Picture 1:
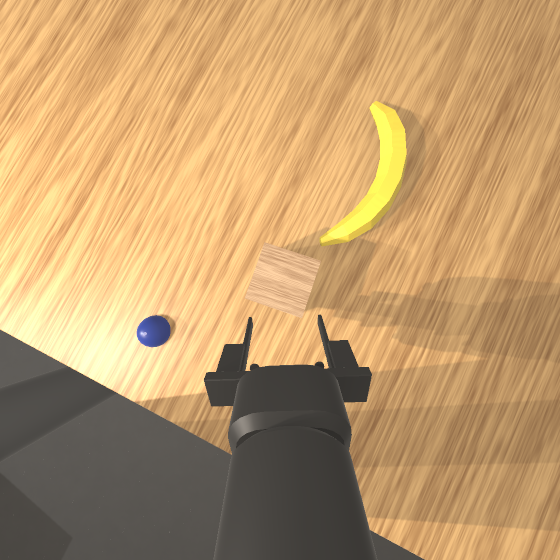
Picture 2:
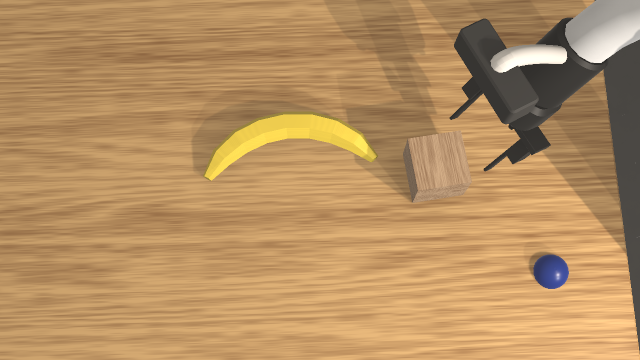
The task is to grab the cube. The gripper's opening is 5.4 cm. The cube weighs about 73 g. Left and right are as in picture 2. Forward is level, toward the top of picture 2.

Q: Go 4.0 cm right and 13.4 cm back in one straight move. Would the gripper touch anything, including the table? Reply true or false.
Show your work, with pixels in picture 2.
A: Path of the gripper's tip: [469, 143] to [522, 288]
Height above the table: 4.5 cm to 4.5 cm
After 1.3 cm, a finger hits the cube at [455, 132].
Answer: true
